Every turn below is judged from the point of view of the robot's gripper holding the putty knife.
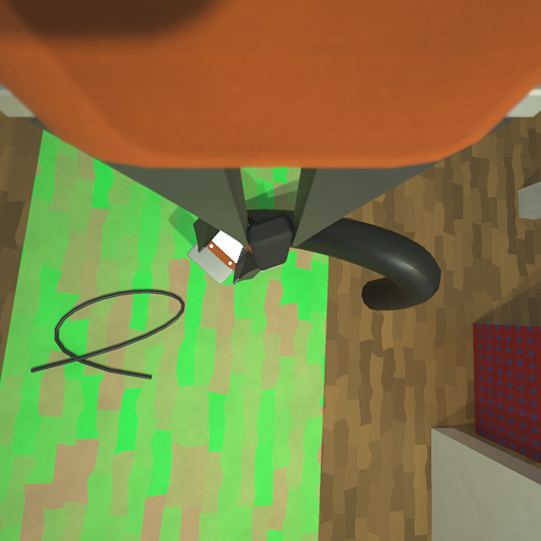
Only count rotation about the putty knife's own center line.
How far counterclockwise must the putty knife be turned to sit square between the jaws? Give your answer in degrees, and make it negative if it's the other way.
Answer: -19

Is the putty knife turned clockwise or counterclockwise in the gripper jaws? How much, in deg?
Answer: 19 degrees counterclockwise
